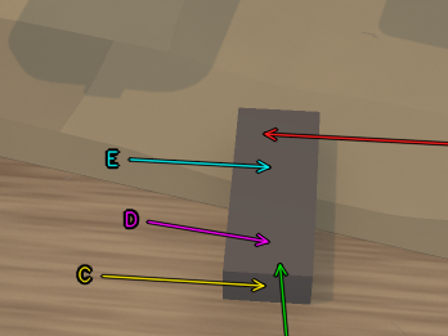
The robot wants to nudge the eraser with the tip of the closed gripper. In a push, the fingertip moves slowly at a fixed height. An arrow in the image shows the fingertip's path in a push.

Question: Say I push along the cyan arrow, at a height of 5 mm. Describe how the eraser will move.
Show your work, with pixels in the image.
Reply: The push goes from (130, 159) to (268, 167).
In the image, it goes mostly right.
The center of mass is at (273, 202).
The push's line passes above the center of mass.
Pushing right, above the center of mass, turns it clockwise.
Answer: It slides, and turns clockwise by about 20° (seen from above).
